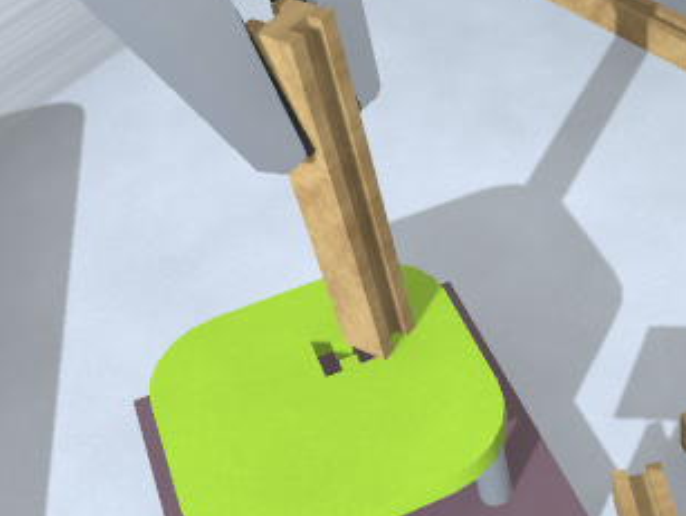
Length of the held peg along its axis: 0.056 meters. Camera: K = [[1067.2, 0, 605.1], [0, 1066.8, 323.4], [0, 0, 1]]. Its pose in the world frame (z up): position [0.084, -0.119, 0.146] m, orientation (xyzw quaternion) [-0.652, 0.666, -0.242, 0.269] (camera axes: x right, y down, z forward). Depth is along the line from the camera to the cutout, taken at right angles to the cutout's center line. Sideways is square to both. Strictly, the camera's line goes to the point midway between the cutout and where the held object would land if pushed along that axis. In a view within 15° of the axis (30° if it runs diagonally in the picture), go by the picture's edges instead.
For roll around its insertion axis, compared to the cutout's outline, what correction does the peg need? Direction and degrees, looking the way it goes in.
Clockwise 34°

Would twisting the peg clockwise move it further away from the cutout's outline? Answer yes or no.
No

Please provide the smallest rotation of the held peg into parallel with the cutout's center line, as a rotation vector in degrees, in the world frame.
[0, 0, 0]

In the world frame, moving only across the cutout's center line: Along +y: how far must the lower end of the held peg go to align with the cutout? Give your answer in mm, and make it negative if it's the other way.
+5.4

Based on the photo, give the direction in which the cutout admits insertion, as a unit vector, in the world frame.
[0.00, 0.00, -1.00]

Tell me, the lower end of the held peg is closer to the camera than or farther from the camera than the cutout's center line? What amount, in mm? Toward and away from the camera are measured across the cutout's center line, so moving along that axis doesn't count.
0.5 mm farther

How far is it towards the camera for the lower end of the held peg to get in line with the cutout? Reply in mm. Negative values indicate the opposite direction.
+0.5

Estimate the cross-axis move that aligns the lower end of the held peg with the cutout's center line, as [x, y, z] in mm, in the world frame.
[-2.6, 5.4, 0.0]

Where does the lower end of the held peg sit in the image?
(380, 334)

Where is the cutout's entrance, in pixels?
(343, 349)

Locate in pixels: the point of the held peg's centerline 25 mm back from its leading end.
(344, 215)

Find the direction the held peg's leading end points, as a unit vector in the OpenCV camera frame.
[0.04, 0.67, 0.74]

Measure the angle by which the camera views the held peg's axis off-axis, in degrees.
44

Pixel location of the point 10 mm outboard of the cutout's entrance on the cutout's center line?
(328, 304)

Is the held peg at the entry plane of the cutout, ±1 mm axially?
yes

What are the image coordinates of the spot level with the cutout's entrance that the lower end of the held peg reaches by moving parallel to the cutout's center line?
(380, 335)
